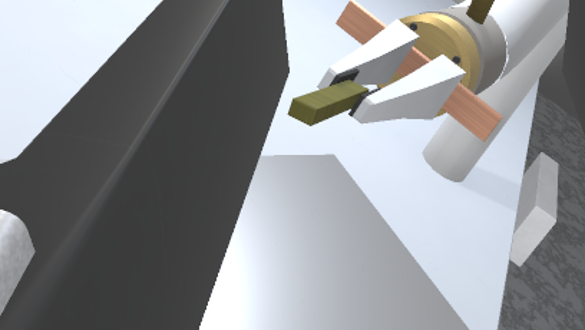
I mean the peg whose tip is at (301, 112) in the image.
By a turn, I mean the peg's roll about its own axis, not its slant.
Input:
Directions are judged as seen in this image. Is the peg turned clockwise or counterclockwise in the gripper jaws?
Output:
counterclockwise
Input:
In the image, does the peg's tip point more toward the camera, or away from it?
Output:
toward
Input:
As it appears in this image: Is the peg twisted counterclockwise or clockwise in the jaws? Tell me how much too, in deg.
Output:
14.8° counterclockwise
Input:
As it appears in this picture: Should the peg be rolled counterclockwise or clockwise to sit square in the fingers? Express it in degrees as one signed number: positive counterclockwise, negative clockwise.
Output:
-14.8
